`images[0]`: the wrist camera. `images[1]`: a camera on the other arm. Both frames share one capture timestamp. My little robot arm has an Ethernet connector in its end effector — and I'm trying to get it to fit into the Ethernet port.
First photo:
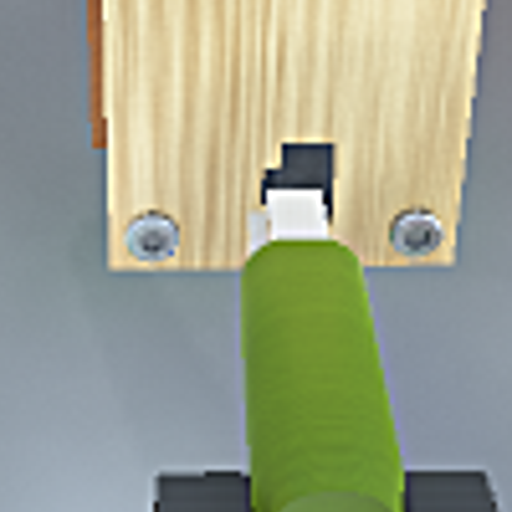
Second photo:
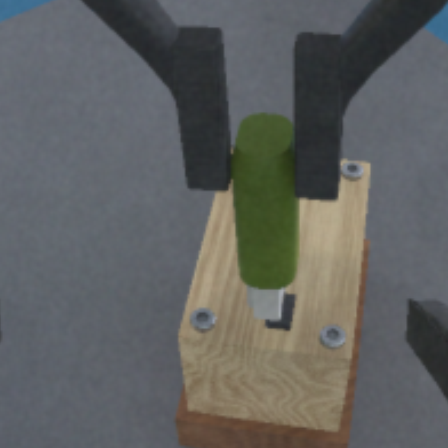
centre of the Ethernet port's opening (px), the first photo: (306, 185)
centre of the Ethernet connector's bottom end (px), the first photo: (292, 230)
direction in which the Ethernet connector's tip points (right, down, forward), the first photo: [-0.04, -0.50, 0.87]
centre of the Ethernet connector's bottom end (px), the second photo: (270, 302)
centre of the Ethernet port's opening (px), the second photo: (280, 310)
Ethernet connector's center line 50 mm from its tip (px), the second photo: (265, 155)
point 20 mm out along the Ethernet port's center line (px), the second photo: (282, 262)
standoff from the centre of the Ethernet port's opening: 6.6 mm
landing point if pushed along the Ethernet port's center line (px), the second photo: (270, 317)
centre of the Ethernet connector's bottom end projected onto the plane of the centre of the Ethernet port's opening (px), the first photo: (287, 202)
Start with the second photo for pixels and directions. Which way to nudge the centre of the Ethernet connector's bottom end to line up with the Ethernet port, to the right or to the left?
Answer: right
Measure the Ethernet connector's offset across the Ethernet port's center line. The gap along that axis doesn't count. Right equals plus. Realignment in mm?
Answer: 2.7 mm
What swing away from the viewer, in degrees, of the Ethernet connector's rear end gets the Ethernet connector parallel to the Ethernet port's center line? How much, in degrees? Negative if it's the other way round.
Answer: -1
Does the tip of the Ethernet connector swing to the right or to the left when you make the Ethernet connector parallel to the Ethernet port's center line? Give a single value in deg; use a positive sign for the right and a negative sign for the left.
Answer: -2
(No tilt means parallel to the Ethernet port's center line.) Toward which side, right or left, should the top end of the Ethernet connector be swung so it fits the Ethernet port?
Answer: right
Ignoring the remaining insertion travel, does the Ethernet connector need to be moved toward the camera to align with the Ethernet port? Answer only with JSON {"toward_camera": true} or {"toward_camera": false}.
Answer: {"toward_camera": false}
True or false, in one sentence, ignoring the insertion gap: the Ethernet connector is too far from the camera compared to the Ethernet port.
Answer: False, it is not too far from the camera.
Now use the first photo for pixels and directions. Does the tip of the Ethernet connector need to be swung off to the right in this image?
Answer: No.
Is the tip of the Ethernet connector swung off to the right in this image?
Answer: Yes.
